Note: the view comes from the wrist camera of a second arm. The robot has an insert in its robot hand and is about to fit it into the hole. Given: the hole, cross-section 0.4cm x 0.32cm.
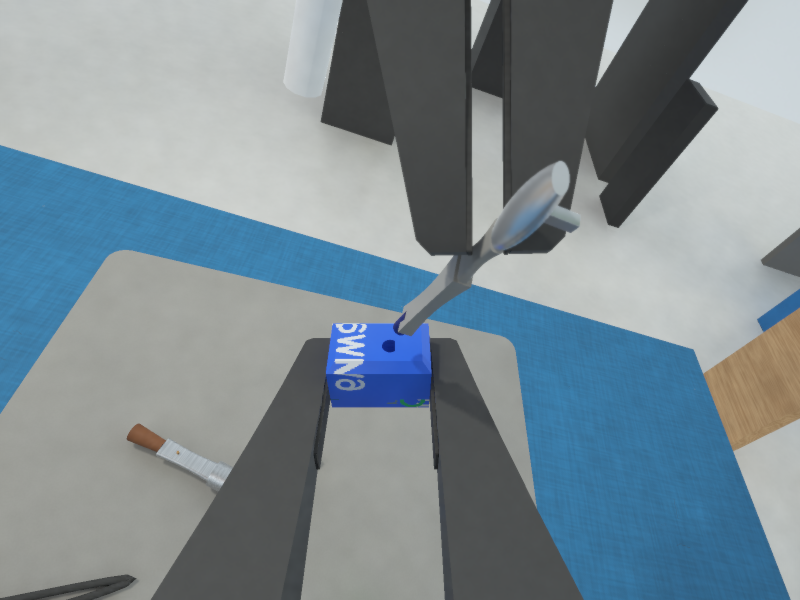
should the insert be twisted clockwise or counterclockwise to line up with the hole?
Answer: counterclockwise
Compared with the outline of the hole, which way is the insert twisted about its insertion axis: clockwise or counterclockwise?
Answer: It's twisted clockwise.
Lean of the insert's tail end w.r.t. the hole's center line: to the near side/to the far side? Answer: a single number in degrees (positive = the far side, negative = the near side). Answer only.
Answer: -25.1
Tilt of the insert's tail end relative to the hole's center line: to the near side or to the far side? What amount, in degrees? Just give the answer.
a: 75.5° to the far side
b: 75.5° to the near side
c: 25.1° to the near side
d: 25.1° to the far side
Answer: c
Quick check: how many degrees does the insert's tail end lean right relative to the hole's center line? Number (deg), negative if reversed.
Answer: 16.6
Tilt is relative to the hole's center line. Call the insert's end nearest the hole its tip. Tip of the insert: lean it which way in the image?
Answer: Right
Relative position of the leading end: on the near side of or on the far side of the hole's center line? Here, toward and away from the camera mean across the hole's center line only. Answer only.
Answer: near side
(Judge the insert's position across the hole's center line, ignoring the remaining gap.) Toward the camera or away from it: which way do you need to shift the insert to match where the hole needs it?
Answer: Away
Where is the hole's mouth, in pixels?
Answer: (390, 345)
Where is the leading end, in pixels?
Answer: (400, 328)
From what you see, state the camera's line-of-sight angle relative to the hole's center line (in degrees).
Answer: 39.3°
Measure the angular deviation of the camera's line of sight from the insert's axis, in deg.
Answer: 23.7°
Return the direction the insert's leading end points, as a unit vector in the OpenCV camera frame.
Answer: [-0.29, 0.33, 0.90]
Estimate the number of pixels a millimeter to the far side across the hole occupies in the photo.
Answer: 3.2
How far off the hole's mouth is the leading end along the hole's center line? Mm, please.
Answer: 9 mm
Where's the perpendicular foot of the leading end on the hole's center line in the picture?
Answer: (389, 321)
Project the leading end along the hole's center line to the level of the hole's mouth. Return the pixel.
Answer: (400, 352)
